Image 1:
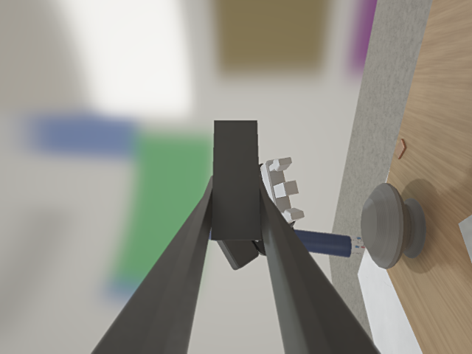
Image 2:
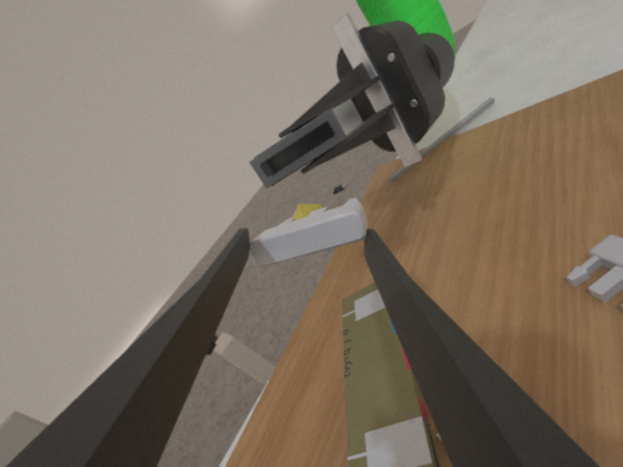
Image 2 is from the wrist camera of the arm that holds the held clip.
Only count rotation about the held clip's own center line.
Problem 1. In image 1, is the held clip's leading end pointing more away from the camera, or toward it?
toward
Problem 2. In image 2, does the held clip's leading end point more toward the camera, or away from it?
away
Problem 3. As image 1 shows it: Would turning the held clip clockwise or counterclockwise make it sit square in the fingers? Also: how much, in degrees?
21° counterclockwise
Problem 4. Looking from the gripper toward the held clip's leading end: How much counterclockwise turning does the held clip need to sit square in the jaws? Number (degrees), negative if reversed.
-21
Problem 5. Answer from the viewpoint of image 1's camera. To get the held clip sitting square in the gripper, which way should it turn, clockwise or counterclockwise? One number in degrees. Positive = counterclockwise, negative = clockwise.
21
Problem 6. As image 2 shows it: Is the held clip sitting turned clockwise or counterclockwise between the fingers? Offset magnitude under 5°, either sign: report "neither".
counterclockwise
